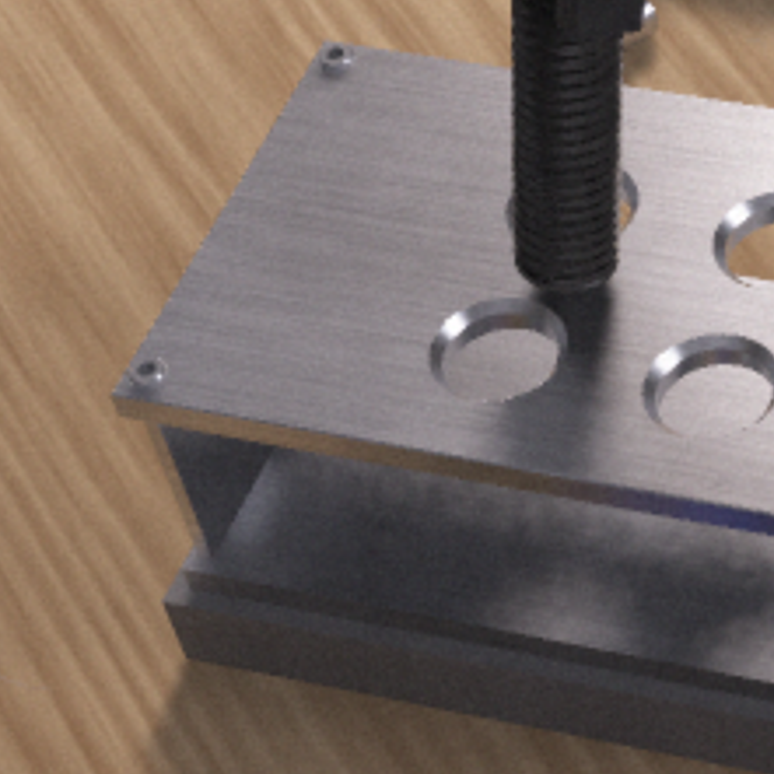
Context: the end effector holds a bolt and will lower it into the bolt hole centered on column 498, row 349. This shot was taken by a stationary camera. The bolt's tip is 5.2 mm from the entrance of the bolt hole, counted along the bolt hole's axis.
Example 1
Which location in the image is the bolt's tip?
[566, 260]

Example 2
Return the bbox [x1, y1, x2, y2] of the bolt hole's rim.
[439, 305, 556, 393]

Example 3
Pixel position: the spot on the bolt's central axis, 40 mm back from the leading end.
[567, 92]

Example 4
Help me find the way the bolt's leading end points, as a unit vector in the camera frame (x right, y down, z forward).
[-0.10, 0.74, 0.67]

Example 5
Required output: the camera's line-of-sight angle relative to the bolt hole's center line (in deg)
44°

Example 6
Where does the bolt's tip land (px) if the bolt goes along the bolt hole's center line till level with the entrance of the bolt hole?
[571, 279]

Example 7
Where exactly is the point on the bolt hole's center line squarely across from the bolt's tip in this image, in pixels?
[492, 330]

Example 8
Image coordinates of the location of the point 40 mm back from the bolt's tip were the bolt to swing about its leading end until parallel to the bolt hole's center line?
[526, 106]

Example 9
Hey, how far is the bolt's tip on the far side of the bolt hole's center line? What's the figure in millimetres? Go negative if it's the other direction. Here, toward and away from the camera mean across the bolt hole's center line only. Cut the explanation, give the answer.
12.3

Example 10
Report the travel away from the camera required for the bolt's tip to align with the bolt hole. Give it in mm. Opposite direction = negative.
-12.3

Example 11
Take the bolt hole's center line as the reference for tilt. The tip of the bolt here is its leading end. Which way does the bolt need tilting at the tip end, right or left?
Right

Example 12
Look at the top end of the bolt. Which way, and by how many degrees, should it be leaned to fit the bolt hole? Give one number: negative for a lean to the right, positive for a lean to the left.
+11°

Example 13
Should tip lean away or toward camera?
away

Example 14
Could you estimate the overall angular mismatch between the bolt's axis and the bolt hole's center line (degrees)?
11°
